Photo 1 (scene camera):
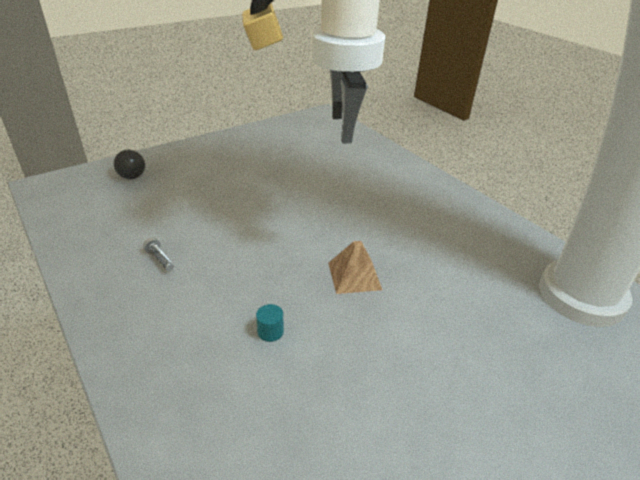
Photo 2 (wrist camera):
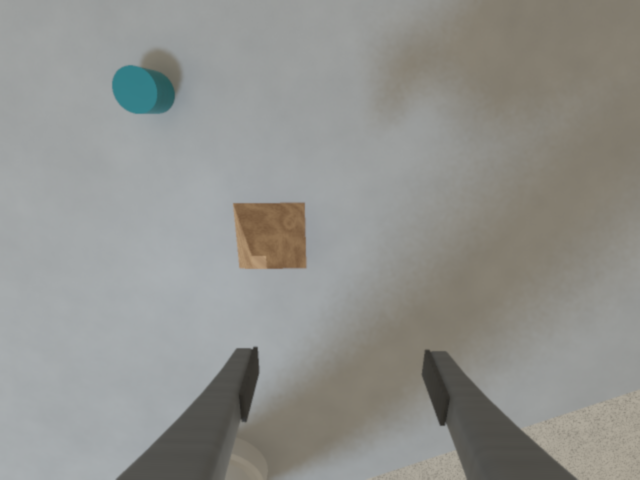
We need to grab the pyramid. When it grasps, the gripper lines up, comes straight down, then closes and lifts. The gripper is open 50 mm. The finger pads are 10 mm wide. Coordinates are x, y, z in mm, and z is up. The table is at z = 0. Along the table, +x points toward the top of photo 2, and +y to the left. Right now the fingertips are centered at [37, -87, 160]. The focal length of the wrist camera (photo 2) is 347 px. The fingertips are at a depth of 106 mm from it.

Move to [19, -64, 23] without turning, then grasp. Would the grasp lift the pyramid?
No

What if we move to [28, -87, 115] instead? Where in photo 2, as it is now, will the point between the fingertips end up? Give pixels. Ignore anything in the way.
[336, 306]

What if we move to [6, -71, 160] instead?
[292, 434]

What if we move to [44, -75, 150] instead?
[304, 319]

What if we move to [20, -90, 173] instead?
[353, 439]
